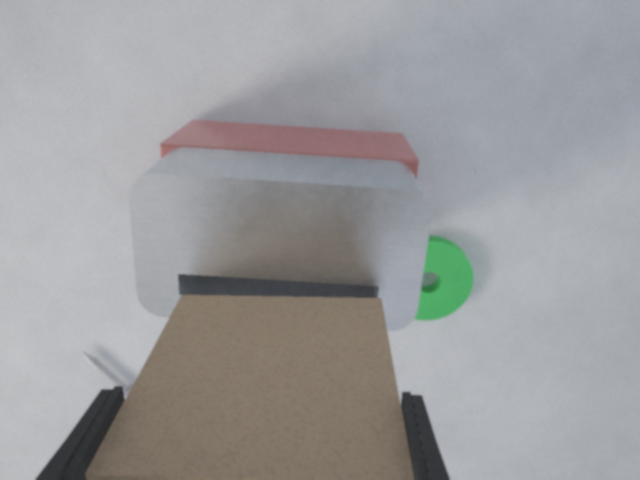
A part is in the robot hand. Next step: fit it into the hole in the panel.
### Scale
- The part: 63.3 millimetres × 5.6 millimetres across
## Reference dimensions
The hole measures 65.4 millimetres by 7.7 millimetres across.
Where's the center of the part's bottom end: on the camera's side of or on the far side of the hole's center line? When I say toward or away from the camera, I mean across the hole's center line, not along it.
Far side

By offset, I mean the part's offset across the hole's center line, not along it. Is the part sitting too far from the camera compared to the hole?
Yes

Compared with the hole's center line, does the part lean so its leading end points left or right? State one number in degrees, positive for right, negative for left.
0

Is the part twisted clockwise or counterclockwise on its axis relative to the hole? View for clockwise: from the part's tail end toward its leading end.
Counterclockwise

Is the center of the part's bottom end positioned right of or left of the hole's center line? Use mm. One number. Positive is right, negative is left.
+2

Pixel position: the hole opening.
(278, 290)

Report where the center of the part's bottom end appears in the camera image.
(281, 303)

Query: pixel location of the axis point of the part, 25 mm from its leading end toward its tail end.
(273, 349)

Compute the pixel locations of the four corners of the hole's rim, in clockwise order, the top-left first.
(177, 273), (379, 286), (376, 307), (178, 294)

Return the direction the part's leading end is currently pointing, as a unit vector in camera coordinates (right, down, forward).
[0.02, -0.39, 0.92]

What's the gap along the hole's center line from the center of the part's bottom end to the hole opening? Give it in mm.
6 mm

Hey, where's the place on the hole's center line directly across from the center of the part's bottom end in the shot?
(276, 299)

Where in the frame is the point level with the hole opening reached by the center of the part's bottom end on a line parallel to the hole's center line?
(282, 295)

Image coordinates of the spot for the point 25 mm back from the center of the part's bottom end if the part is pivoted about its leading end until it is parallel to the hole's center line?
(273, 349)

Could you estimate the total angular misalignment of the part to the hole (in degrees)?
0 deg
